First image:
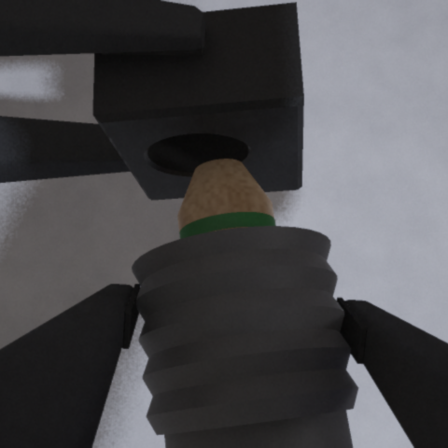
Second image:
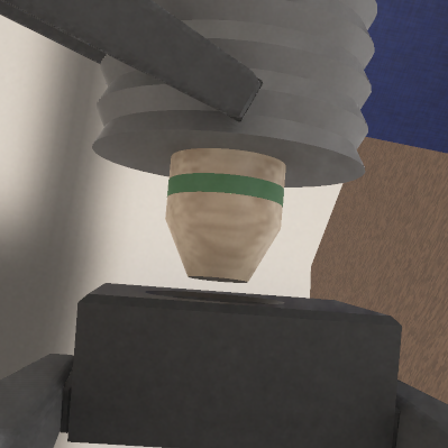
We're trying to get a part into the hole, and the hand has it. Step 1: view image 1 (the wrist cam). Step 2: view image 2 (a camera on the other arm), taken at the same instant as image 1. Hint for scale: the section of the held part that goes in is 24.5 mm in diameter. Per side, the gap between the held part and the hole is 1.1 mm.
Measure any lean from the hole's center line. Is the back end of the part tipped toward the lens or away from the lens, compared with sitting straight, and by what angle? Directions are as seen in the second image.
Away from the lens, 6°

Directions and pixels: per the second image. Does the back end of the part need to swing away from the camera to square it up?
No

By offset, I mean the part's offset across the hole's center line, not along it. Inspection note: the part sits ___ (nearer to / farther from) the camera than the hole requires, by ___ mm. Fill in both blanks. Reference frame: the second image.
Farther from, 5.3 mm
